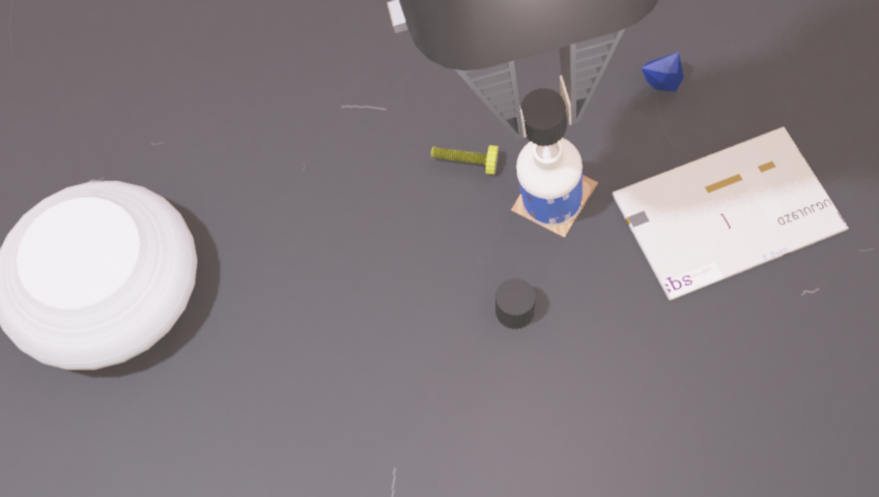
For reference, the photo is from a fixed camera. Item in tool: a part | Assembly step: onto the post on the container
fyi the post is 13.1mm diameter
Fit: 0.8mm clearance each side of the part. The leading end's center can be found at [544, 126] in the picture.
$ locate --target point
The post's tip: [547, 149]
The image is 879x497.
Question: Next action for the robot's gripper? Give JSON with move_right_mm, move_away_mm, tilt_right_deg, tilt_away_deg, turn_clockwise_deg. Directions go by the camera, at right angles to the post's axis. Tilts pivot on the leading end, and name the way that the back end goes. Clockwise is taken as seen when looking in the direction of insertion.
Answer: {"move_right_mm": 0.1, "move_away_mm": -0.7, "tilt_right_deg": 0, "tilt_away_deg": 0, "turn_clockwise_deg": 0}
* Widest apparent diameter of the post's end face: 29 px
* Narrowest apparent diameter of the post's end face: 27 px
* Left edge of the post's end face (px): [532, 150]
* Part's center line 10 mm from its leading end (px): [543, 116]
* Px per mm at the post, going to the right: 2.2
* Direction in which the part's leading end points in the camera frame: [0.13, 0.30, 0.95]
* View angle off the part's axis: 24°
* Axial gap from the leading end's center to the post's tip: 24 mm
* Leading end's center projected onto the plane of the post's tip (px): [547, 147]
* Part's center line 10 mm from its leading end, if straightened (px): [543, 116]
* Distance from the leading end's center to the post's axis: 1 mm
